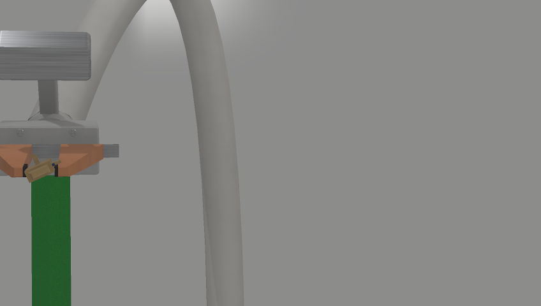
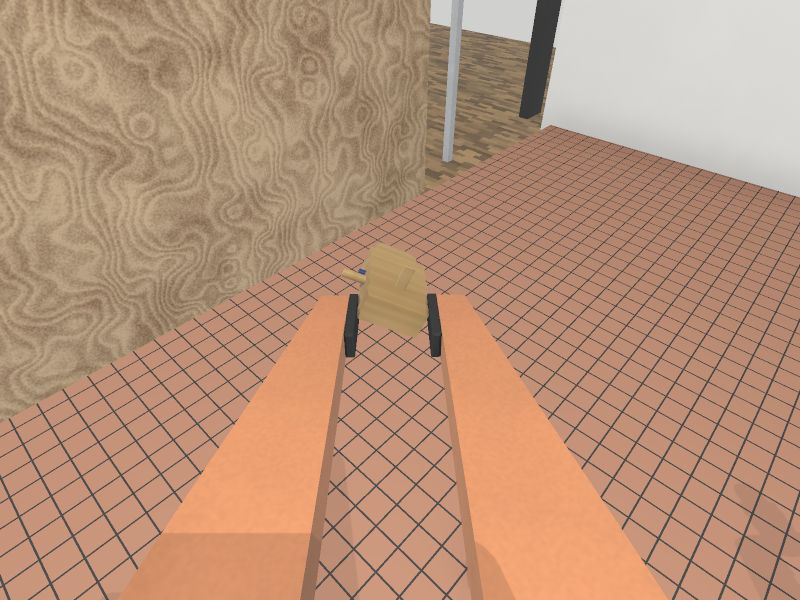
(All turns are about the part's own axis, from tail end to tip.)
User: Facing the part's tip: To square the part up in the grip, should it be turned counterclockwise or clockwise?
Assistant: Clockwise
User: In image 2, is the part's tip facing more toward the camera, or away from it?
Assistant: Away
